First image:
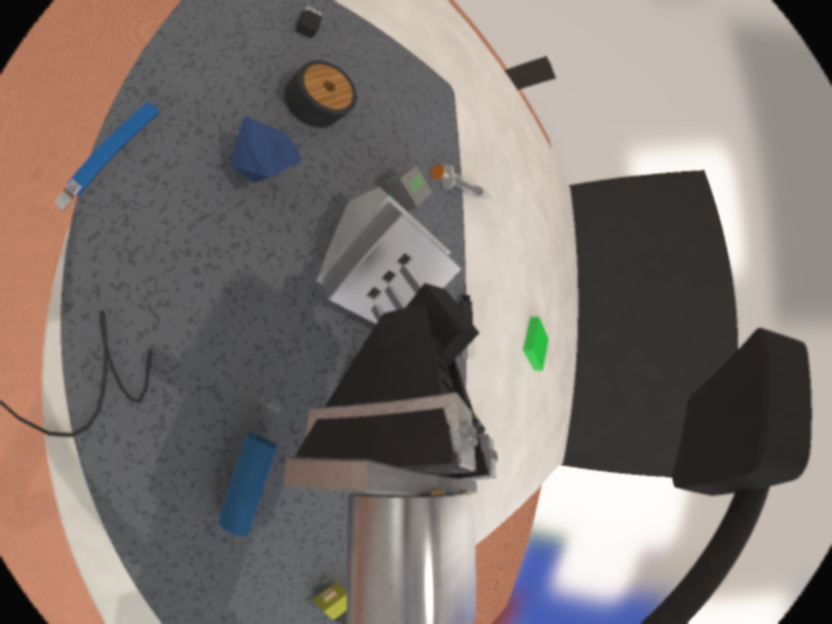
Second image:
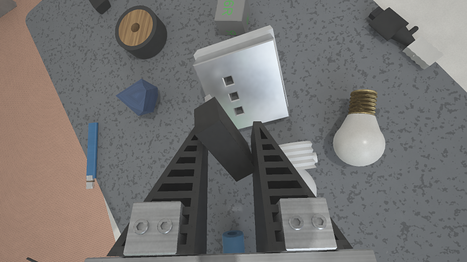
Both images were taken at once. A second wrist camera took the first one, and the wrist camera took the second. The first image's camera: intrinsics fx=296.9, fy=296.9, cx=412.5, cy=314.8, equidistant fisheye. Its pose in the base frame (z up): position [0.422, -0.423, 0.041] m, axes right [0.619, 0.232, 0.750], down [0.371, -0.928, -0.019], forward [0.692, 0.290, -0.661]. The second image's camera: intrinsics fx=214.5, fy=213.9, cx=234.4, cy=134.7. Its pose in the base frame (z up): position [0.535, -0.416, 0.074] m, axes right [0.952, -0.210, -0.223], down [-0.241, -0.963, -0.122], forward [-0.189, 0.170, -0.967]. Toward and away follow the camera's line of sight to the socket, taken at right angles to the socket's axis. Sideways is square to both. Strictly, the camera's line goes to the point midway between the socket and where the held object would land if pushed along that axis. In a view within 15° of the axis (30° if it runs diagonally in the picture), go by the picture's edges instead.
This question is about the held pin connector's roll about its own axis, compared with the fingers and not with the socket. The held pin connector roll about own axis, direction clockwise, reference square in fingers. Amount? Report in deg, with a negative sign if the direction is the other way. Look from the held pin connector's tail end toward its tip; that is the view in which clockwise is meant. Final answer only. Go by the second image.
-30.0
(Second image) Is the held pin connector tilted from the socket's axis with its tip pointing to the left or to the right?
Left
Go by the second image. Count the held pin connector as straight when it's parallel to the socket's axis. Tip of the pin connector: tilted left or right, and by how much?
Left by 10.9°
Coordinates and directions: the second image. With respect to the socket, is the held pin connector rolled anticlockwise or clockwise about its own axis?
Anticlockwise
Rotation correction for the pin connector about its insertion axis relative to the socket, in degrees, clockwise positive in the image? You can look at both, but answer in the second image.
+12.2
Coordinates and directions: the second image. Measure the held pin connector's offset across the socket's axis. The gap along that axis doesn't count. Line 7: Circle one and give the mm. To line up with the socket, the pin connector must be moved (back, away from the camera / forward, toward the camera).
Forward, toward the camera, 4 mm
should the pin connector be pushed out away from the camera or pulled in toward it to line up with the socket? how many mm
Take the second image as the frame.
pulled in toward the camera, 4 mm
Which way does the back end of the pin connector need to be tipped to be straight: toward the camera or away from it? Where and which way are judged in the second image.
The back end needs to be tipped away from the camera.
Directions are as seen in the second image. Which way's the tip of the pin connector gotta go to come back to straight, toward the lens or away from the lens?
Toward
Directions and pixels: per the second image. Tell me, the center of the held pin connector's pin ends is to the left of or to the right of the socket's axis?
Left
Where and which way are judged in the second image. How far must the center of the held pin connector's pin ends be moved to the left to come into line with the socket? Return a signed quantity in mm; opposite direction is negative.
-9
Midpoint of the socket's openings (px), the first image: [389, 277]
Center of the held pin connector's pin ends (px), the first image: [389, 288]
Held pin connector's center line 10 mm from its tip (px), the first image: [398, 303]
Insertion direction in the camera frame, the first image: [-0.39, -0.61, 0.68]
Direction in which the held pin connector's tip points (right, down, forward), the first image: [-0.47, -0.71, 0.53]
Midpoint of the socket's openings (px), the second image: [234, 96]
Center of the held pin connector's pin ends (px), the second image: [219, 112]
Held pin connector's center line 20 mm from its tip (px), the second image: [222, 128]
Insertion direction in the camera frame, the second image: [0.02, -0.56, 0.83]
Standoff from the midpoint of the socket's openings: 18 mm
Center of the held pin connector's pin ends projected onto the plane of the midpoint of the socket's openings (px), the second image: [221, 100]
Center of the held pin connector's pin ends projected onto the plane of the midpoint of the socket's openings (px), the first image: [376, 268]
